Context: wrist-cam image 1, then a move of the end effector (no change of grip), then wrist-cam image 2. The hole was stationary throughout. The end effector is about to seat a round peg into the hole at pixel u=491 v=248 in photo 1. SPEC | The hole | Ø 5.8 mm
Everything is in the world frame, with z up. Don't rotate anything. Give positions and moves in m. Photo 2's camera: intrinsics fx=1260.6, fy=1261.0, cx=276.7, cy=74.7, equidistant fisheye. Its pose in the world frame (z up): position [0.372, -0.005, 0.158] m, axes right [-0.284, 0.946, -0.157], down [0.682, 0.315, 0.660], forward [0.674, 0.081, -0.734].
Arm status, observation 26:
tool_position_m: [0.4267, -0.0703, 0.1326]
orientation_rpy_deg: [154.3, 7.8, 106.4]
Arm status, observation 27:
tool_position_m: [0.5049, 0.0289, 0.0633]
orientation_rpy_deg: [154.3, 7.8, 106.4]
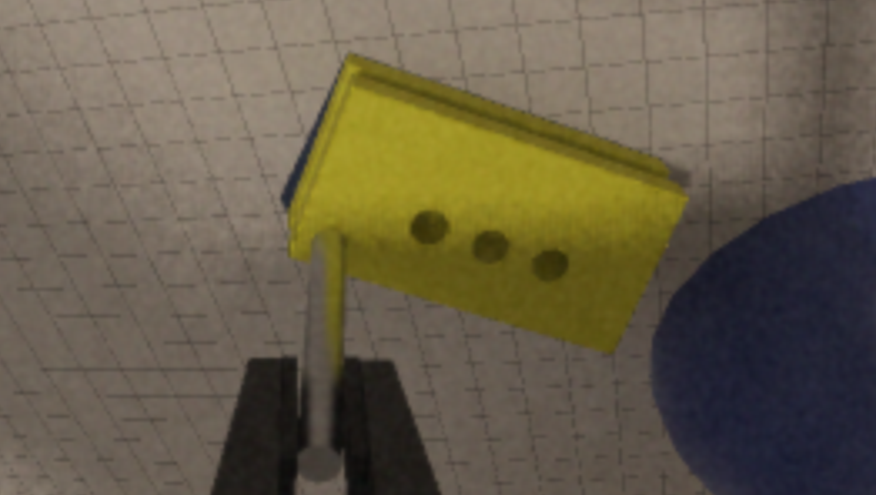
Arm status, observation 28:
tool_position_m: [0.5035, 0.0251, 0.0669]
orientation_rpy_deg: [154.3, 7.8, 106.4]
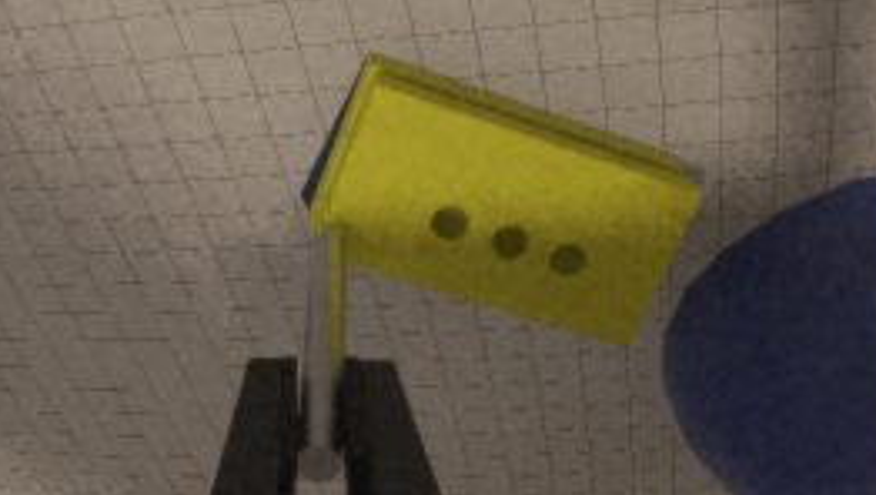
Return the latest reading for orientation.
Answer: [154.3, 7.8, 106.4]
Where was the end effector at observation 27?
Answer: [0.5049, 0.0289, 0.0633]
